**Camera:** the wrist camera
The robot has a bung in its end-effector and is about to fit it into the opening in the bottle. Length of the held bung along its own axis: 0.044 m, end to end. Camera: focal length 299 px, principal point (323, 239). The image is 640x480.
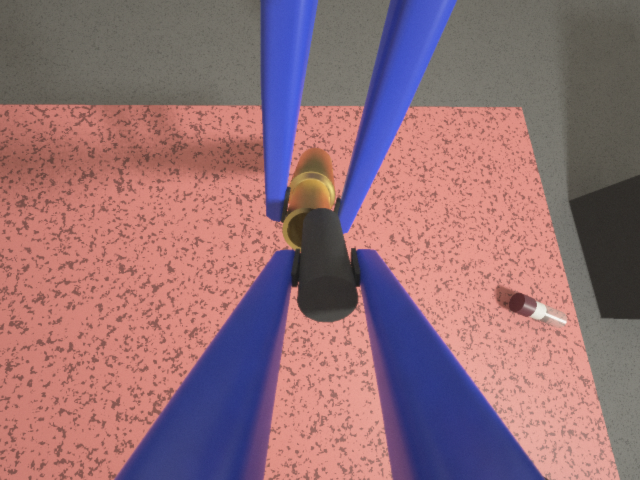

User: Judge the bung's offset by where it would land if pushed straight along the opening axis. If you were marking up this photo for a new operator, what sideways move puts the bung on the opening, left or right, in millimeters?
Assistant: Left, 5.8 mm

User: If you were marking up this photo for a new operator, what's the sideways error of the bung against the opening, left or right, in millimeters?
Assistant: Right, 5.8 mm

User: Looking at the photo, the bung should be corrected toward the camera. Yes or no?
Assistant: No

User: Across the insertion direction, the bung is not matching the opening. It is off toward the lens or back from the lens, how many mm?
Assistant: Toward the lens, 4.3 mm.

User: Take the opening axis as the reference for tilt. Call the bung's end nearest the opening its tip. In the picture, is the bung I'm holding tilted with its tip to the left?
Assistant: Yes

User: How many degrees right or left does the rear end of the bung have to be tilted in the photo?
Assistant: 3° left.

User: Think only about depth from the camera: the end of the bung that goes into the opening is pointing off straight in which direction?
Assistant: Toward the camera
